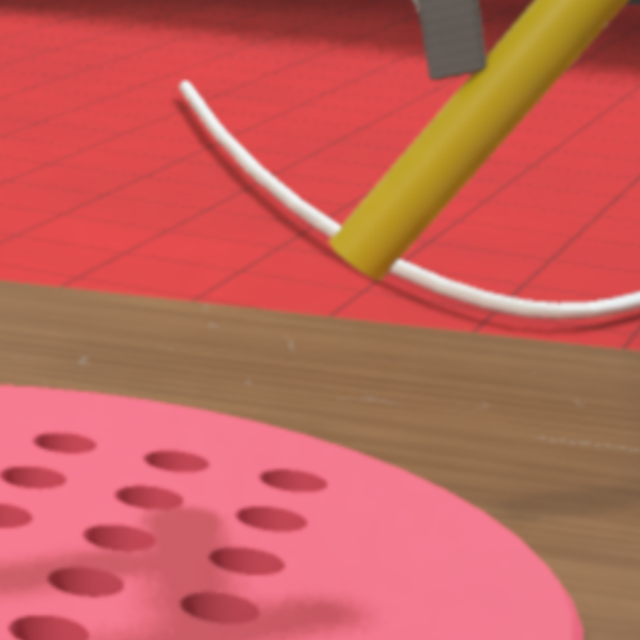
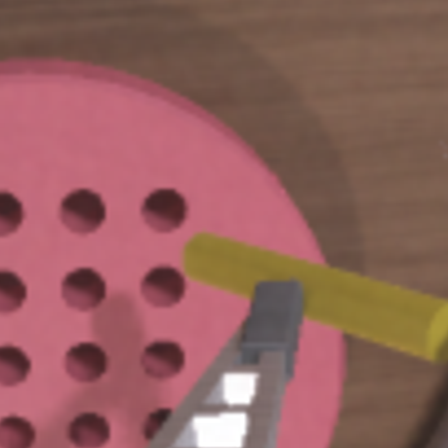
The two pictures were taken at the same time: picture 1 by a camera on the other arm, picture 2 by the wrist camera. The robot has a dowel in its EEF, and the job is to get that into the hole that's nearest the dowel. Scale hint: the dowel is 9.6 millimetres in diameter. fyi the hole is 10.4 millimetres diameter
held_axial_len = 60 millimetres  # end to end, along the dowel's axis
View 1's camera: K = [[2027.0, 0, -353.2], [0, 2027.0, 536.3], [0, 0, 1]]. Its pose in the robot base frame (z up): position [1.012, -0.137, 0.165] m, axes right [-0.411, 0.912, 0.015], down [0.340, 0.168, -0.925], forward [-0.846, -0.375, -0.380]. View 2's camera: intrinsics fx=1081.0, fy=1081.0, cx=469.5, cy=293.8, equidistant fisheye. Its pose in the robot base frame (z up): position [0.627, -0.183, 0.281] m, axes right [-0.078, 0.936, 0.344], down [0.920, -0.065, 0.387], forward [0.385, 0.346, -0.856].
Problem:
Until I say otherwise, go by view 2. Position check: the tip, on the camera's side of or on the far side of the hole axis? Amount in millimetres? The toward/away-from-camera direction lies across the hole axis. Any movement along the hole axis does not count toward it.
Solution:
1.2 mm to the camera's side

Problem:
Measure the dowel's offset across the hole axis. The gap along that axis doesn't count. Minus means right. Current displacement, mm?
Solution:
-4.5 mm

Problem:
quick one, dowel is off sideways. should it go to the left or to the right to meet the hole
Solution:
to the left

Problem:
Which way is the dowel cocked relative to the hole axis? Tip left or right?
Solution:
Left

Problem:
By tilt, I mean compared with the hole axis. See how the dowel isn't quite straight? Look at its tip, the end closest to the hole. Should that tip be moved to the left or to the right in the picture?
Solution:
Right
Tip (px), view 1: (355, 260)
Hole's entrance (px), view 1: (293, 480)
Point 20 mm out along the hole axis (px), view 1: (311, 356)
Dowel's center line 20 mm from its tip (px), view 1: (449, 151)
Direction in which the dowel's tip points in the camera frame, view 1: [-0.53, 0.72, 0.45]
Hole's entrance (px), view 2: (164, 210)
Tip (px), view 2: (201, 256)
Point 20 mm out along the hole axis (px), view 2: (173, 242)
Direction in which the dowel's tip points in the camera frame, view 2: [-0.79, -0.22, 0.57]
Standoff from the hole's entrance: 34.9 mm
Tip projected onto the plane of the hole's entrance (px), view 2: (182, 199)
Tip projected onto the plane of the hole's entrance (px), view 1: (321, 480)

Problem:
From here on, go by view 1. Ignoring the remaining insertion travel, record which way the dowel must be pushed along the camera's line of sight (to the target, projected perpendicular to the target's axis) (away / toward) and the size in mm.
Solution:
Toward, 2.0 mm

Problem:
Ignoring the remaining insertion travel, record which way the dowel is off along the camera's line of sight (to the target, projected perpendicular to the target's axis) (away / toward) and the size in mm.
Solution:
Away, 2.0 mm
